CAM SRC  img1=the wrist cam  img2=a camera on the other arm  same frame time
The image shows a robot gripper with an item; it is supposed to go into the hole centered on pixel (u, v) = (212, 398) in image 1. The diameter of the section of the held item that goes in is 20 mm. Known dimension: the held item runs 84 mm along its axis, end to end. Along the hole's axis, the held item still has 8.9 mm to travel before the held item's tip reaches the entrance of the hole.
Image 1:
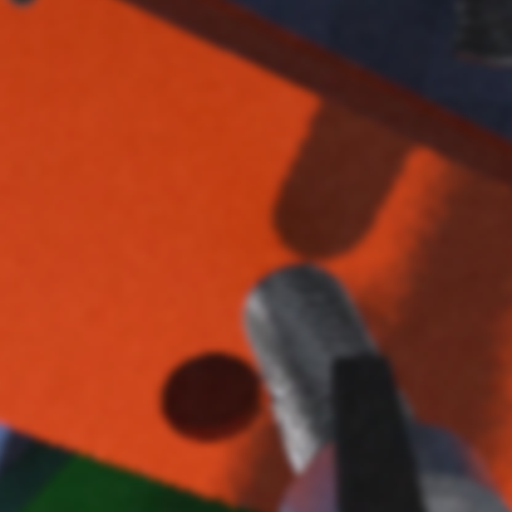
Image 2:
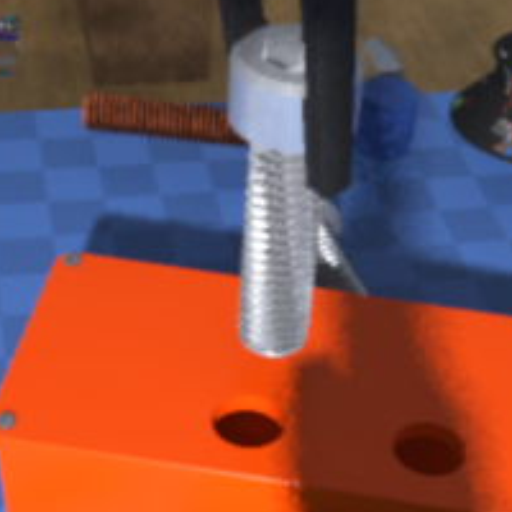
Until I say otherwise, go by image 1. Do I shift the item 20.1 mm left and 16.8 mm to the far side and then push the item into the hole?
Yes. It's already straight, so go ahead.
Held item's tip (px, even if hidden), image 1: [295, 309]
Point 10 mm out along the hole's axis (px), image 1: [220, 424]
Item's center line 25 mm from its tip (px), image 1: [324, 374]
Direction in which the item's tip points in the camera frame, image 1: [-0.22, -0.46, 0.86]
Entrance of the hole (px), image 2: [248, 421]
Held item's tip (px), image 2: [272, 335]
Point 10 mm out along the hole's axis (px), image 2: [250, 394]
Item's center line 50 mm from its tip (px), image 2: [286, 181]
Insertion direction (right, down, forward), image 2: [-0.08, 0.65, 0.76]
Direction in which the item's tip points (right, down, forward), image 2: [-0.08, 0.65, 0.76]
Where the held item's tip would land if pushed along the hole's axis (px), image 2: [270, 359]
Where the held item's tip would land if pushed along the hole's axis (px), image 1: [286, 289]
